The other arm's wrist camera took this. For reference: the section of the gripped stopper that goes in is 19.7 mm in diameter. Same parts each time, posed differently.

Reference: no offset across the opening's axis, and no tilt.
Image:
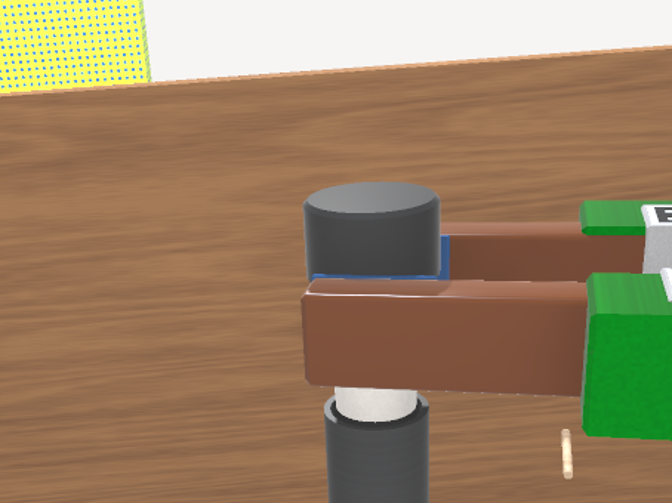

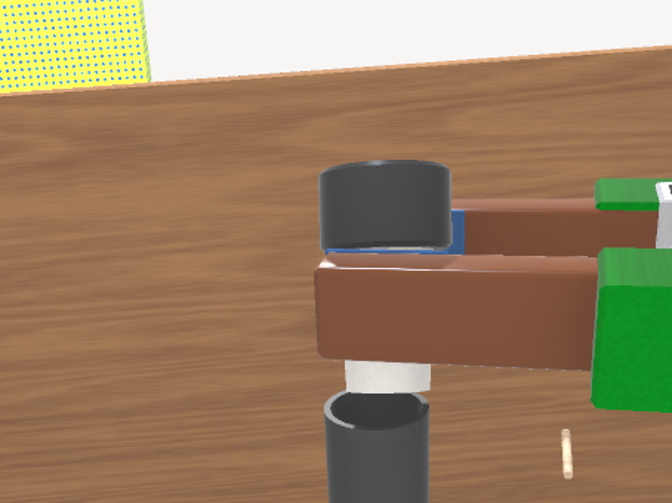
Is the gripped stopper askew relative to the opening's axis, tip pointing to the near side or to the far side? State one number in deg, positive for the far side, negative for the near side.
-21

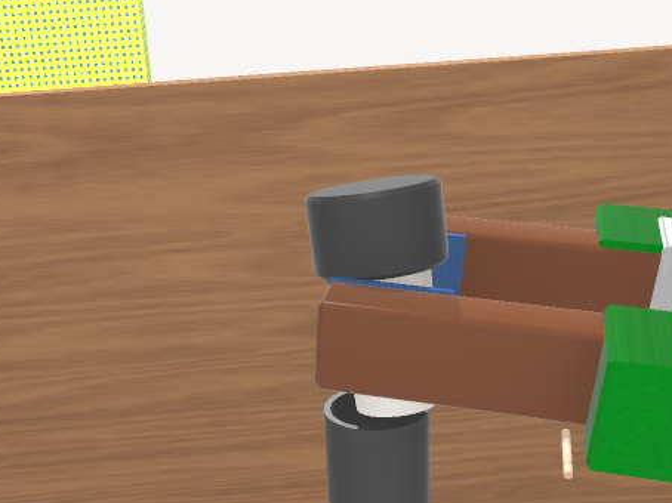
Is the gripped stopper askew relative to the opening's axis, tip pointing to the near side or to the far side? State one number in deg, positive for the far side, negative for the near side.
-8

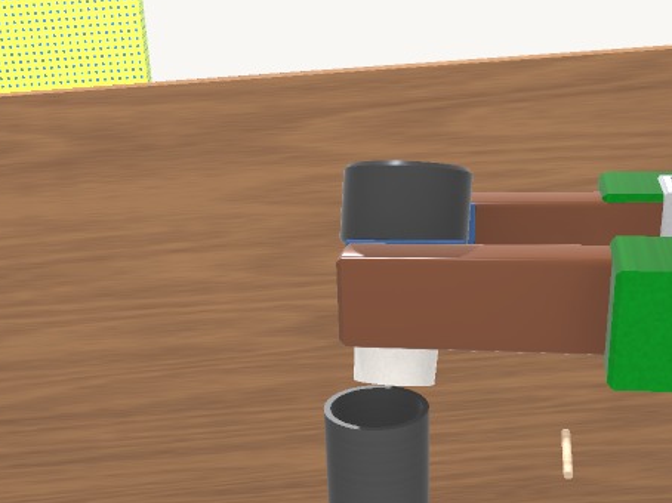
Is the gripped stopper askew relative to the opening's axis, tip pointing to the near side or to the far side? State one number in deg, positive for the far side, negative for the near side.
-18

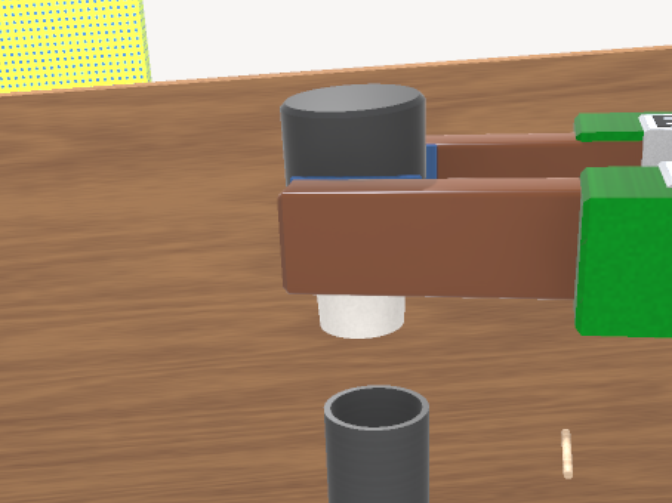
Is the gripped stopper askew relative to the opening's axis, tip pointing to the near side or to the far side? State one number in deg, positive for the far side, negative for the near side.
+2
